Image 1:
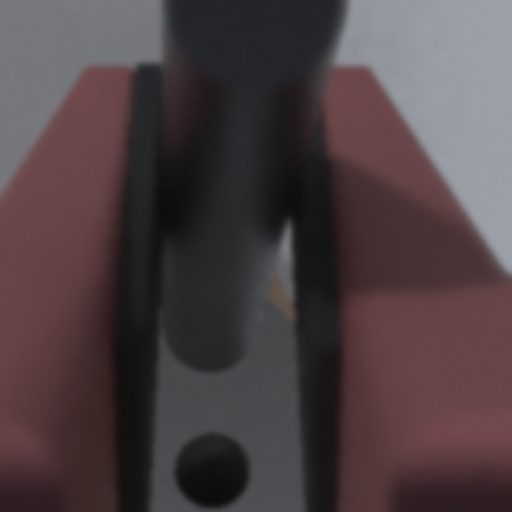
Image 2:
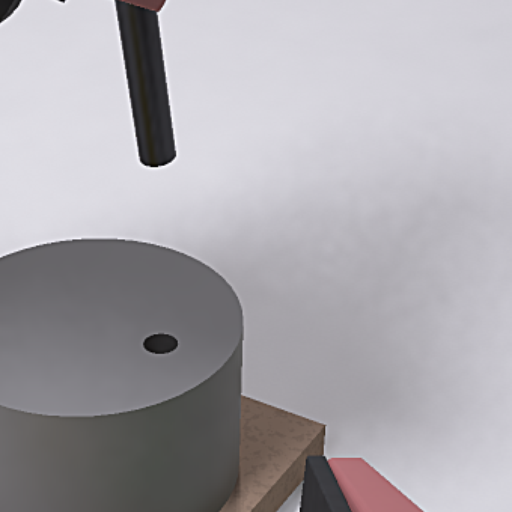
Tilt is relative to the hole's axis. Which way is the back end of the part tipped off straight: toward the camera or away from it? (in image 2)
The back end is tipped toward the camera.
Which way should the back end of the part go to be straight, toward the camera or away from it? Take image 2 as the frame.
Away from the camera, by 6.2°.
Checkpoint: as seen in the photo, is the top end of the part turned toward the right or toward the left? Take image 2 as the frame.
left
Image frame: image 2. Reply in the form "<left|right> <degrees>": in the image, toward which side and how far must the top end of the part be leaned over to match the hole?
right 6.0
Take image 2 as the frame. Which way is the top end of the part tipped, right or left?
It's tipped left.
